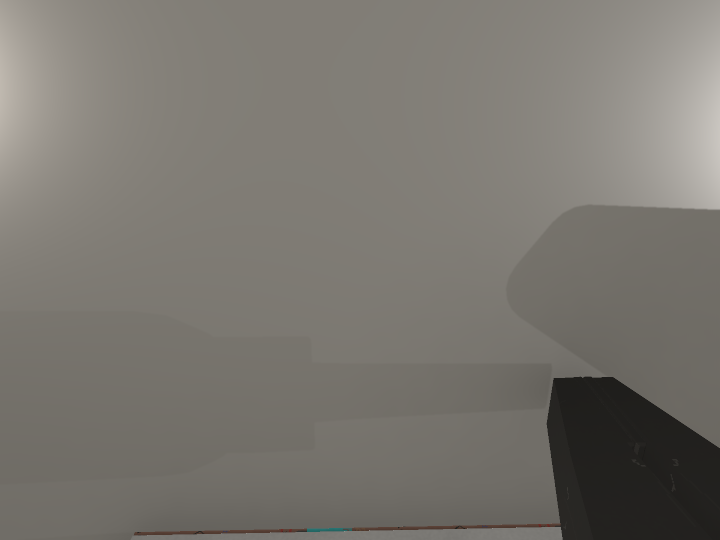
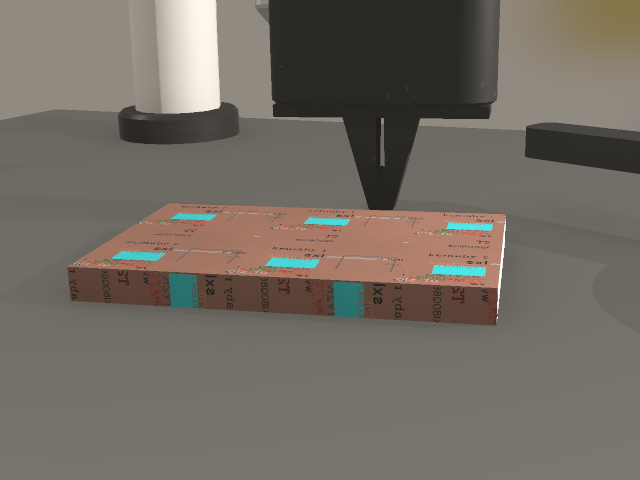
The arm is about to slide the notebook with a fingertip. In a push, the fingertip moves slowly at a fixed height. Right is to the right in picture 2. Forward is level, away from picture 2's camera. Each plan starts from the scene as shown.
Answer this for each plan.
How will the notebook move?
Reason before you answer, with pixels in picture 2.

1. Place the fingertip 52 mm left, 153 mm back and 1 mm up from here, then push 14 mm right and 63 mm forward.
Center of mass: (305, 254)
Path: (248, 326) to (298, 264)
The line of the push goes through the center of mass.
That leaves almost no lever to turn it.
Answer: It slides along with almost no turn.

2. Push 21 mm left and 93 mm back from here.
Center of mass: (305, 254)
Path: (382, 208) to (343, 269)
Looking along the push, its line passes 17 mm left of the center of mass.
Pushing on the left turns it clockwise.
Answer: It slides, and turns clockwise by about 15° (seen from above).

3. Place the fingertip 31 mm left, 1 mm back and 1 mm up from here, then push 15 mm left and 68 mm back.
Center of mass: (305, 254)
Path: (316, 207) to (278, 248)
Looking along the push, its line passes 13 mm right of the center of mass.
Pushing on the right turns it counterclockwise.
Answer: It slides, and turns counterclockwise by about 5° (seen from above).

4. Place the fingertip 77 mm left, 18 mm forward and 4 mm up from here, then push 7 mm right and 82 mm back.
Center of mass: (305, 254)
Path: (223, 194) to (220, 239)
Looking along the push, its line passes 33 mm right of the center of mass.
Pushing on the right turns it counterclockwise.
Answer: It slides, and turns counterclockwise by about 20° (seen from above).

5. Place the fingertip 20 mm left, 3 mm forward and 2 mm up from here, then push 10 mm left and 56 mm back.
Center of mass: (305, 254)
Path: (339, 203) to (317, 234)
The line of the push goes through the center of mass.
That leaves almost no lever to turn it.
Answer: It slides along with almost no turn.
